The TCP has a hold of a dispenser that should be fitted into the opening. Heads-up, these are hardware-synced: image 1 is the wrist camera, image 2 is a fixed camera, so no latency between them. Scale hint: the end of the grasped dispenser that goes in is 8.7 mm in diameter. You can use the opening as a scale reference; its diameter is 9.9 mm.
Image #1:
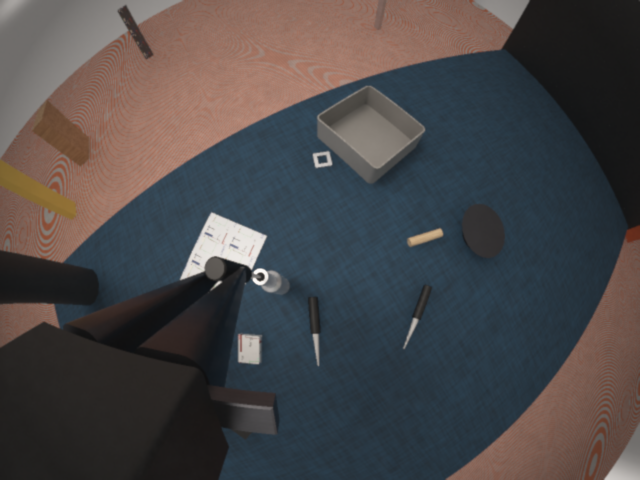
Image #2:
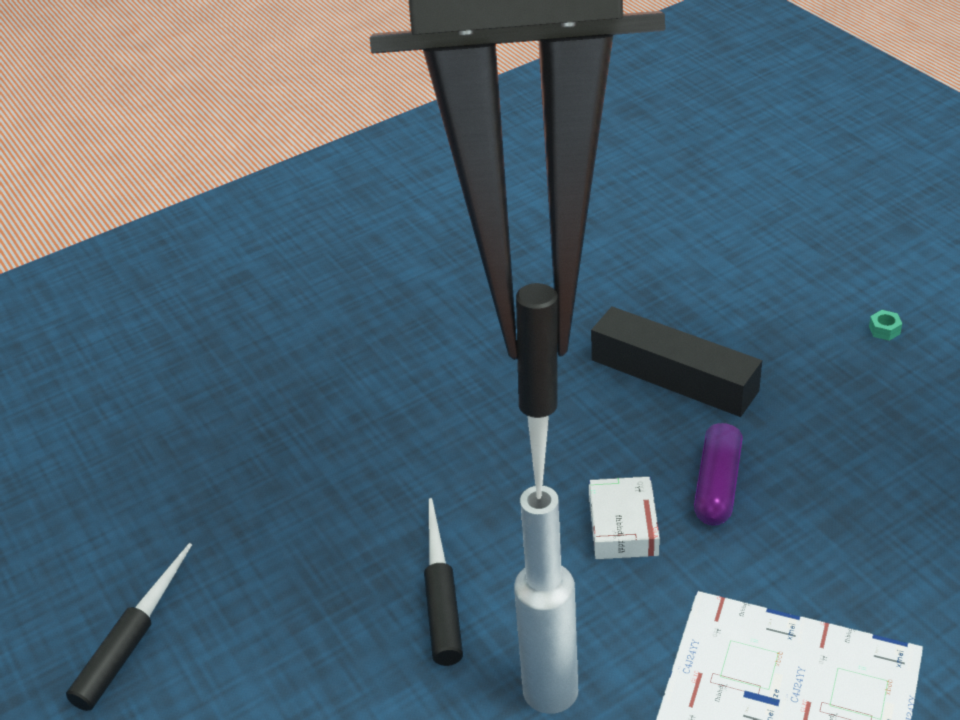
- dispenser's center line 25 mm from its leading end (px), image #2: [538, 451]
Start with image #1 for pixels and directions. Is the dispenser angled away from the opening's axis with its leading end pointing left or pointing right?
right
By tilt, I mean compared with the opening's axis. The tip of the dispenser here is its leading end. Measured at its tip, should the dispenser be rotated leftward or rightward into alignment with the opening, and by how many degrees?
Leftward, 2°
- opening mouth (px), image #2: [539, 499]
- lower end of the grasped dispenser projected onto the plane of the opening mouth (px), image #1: [260, 277]
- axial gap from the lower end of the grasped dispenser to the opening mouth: 1.3 mm
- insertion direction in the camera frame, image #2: [0.07, 0.73, 0.67]
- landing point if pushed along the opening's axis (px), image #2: [539, 499]
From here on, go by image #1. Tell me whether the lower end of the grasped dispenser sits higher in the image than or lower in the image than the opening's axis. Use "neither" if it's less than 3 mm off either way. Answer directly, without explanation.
neither
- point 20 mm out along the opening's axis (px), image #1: [255, 274]
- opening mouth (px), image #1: [260, 276]
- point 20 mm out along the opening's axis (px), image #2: [537, 465]
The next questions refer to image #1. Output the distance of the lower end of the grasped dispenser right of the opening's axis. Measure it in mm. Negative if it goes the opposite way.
+0.1
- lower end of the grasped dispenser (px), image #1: [260, 276]
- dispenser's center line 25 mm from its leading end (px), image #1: [252, 275]
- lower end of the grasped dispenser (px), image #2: [538, 497]
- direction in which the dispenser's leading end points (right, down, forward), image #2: [0.04, 0.77, 0.63]
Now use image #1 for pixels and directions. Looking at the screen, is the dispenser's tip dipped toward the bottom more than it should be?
No
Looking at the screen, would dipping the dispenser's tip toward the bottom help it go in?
Yes
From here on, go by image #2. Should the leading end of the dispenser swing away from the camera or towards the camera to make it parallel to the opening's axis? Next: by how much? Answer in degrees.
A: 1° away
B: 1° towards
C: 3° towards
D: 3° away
D
